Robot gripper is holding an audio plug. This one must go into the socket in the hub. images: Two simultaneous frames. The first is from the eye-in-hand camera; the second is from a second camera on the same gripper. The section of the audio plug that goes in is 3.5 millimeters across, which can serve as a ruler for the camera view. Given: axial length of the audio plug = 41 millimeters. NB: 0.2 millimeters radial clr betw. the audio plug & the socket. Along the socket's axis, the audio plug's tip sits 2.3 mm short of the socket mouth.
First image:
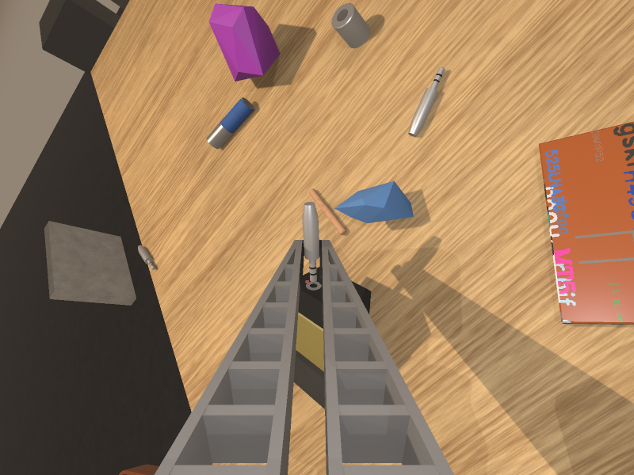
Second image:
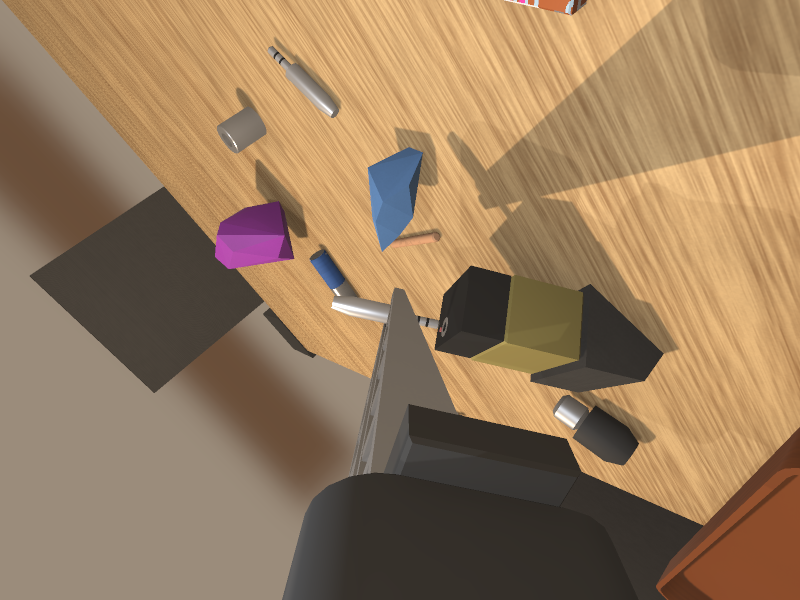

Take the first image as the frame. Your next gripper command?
Swing the audio plug's back end 2° right, pivoting on its tip. Shift the audio plug 1 mm towards the camera. Then slide it straight in.
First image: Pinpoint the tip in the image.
(313, 280)
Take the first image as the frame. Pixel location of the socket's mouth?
(313, 285)
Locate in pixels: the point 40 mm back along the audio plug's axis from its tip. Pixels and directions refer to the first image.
(309, 206)
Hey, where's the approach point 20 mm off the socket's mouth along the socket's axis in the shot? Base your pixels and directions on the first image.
(313, 250)
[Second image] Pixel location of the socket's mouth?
(444, 327)
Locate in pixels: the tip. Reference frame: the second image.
(438, 324)
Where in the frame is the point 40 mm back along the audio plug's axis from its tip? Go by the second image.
(336, 302)
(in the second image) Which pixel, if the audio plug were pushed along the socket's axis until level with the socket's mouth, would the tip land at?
(444, 326)
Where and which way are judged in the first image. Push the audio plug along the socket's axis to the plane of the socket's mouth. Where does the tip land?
(313, 284)
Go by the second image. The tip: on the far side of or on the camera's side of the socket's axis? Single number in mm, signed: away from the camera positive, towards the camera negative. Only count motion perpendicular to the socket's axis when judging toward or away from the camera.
+1
